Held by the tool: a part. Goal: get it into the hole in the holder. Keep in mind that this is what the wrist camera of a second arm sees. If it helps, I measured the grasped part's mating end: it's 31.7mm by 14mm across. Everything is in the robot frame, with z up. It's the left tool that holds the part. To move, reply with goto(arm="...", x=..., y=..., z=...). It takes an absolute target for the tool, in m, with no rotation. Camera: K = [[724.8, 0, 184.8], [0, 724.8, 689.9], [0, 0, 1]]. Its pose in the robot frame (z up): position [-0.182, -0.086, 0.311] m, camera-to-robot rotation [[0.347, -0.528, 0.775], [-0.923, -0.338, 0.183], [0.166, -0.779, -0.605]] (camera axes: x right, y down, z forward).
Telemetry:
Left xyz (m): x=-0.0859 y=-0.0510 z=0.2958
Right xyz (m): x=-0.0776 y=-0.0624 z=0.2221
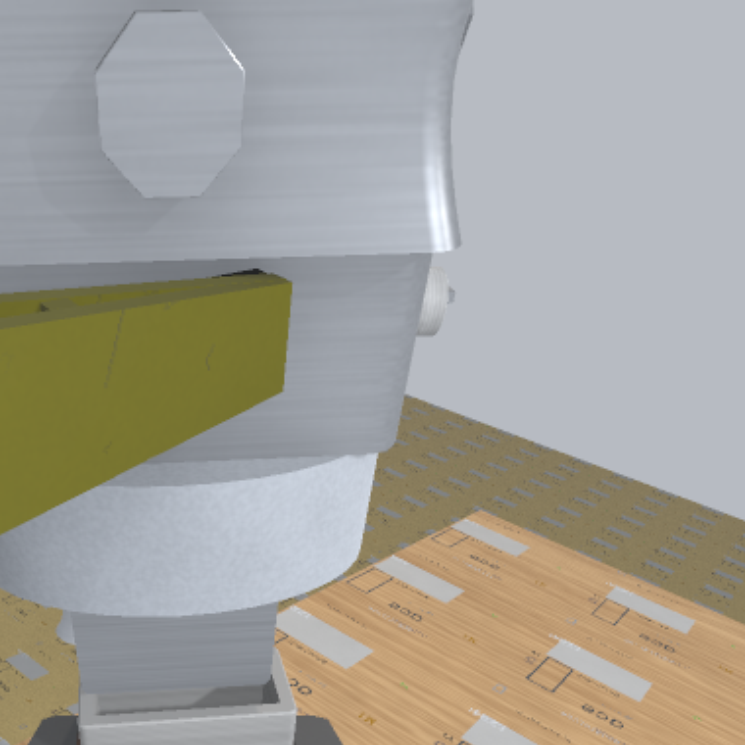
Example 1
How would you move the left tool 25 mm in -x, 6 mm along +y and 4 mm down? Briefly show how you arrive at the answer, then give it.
Now at x=-0.0859 y=-0.0510 z=0.2958
Move by x=-0.0250 y=0.0060 z=-0.0040
x: -0.0859 - 0.0250 = -0.1109
y: -0.0510 + 0.0060 = -0.0450
z: 0.2958 - 0.0040 = 0.2918
So: goto(arm="left", x=-0.1109, y=-0.0450, z=0.2918)

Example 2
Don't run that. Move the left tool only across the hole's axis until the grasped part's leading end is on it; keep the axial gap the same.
goto(arm="left", x=-0.0867, y=-0.0530, z=0.2960)
